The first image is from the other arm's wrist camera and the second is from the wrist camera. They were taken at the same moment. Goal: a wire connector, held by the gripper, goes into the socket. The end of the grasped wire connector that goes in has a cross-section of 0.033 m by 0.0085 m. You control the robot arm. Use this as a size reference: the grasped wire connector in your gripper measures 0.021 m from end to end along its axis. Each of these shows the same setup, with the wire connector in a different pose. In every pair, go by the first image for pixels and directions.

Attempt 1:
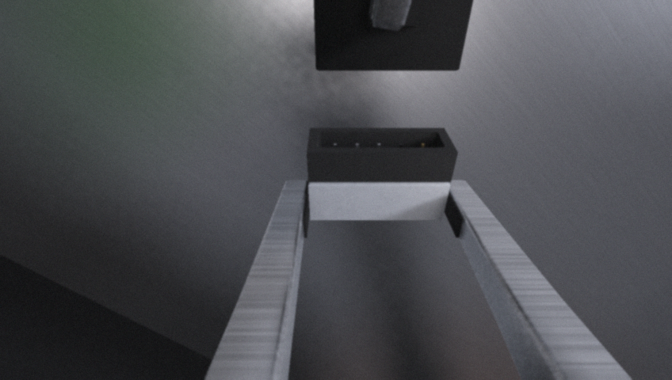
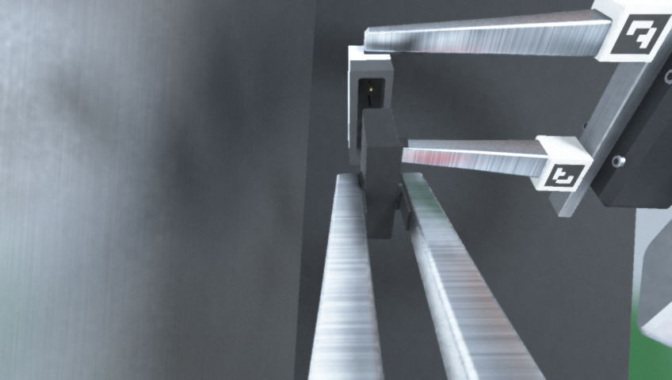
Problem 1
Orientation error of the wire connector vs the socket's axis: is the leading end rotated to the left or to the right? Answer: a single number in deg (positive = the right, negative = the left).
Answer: 0
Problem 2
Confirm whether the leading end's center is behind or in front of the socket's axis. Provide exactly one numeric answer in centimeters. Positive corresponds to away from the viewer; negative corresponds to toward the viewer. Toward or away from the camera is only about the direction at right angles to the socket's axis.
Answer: 0.0
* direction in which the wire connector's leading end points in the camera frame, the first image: [0.00, 0.81, 0.59]

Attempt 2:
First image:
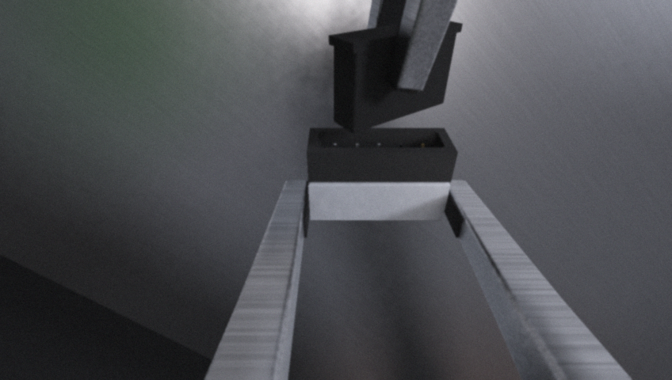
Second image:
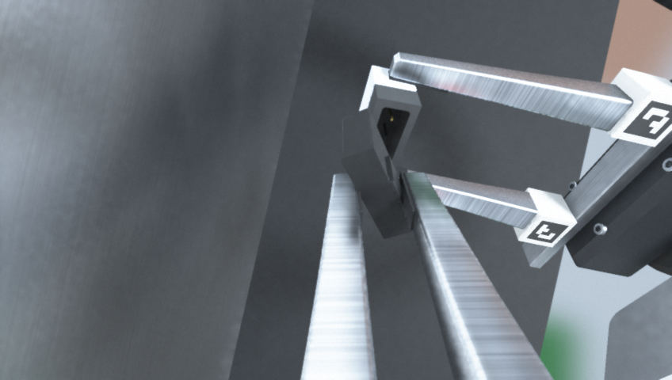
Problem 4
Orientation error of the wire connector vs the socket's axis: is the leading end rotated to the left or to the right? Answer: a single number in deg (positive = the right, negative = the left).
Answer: 0
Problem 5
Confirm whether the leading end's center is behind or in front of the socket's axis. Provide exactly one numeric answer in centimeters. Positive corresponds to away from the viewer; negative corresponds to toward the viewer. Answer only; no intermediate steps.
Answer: 0.5
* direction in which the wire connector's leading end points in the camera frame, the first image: [0.00, 0.81, 0.59]

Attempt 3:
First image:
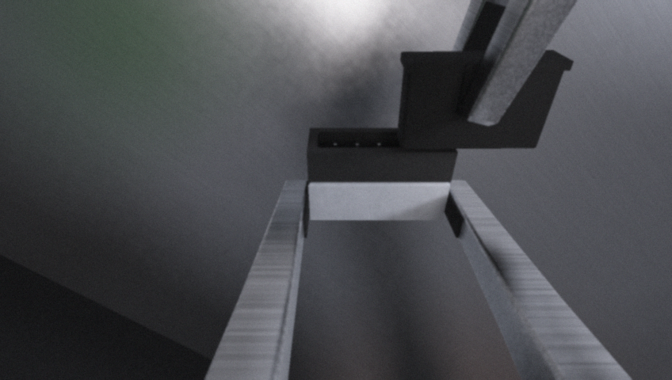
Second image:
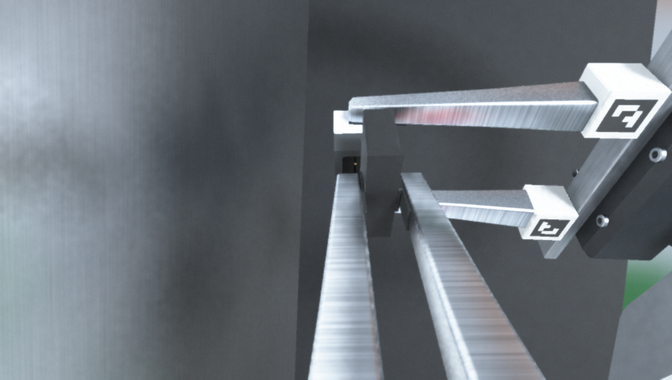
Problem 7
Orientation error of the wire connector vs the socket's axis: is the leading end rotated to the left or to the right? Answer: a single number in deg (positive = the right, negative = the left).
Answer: 1
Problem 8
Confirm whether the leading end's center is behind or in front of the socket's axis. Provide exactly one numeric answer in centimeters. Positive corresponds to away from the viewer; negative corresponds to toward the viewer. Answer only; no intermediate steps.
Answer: 0.0
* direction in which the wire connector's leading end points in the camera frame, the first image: [0.02, 0.81, 0.59]
